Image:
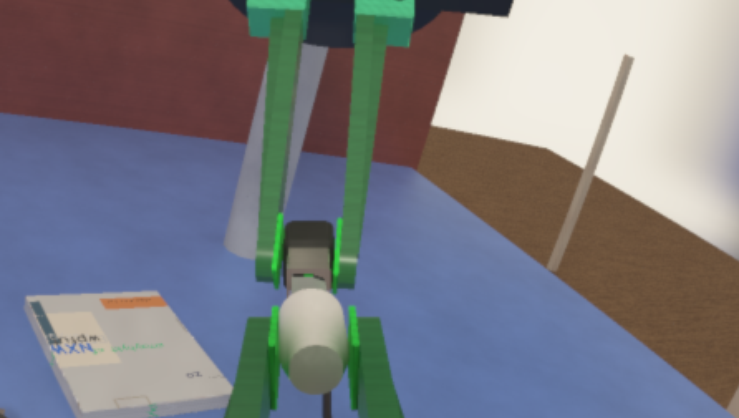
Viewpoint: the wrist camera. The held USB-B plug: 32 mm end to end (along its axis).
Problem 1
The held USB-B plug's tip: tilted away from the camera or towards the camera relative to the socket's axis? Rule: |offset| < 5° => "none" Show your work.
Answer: Tip at (308, 293)
30 mm back along its center line: (315, 363)
If it were straight, that would be at (307, 364)
The difference has a component of 0.5 px towards the camera
At about 4.79 px/mm, that's 0.5 / 4.79 = 0.1 mm
Its back end leans asin(0.1 / 30) = 0° that way
Final answer: none

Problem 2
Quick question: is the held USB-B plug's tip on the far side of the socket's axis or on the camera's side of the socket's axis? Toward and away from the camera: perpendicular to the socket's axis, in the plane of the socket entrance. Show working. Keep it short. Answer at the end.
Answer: Tip at (308, 293), socket at (308, 289)
Gap along the axis ≈ 11.7 mm
Pushed straight in, it lands at (308, 272)
Its miss has a component of 17.6 px towards the camera
Scale that way ≈ 3.95 px/mm
Offset = 17.6 / 3.95 = 4.5 mm
Final answer: Camera's side

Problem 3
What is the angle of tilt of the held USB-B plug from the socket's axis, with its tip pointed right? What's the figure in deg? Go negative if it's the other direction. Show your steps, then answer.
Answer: Tip at (308, 293)
30 mm back along its center line: (315, 363)
If it were straight, that would be at (307, 364)
The difference has a component of 7.9 px right
At about 5.58 px/mm, that's 7.9 / 5.58 = 1.4 mm
Its back end leans asin(1.4 / 30) = 3° that way, so its tip points left
Final answer: -3
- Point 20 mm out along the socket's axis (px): (307, 329)
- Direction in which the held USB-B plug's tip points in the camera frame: [-0.06, -0.32, 0.94]
